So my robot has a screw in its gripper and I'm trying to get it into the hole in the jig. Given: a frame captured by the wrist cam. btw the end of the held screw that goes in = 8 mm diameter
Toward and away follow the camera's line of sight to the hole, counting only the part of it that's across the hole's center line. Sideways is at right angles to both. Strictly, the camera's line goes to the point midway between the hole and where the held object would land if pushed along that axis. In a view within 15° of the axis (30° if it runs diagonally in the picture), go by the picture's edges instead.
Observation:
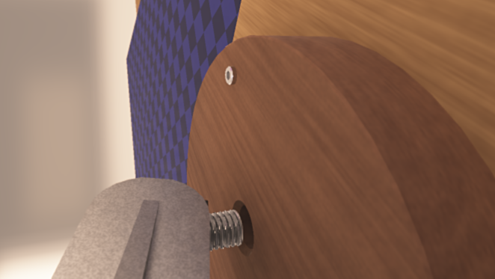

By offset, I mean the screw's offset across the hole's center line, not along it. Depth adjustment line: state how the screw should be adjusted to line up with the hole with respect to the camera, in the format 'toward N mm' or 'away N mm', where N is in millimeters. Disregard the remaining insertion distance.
toward 2.6 mm
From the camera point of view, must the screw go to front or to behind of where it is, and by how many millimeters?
To front, 2.6 mm
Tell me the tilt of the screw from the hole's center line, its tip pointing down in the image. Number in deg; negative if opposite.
0
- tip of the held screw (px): (237, 227)
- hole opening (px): (242, 227)
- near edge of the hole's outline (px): (250, 226)
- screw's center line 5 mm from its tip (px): (216, 230)
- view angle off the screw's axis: 69°
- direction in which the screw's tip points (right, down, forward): [0.94, -0.03, 0.33]
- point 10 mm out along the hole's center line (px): (198, 235)
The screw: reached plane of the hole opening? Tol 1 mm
yes
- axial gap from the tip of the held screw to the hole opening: 0.2 mm
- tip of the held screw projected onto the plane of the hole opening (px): (237, 227)
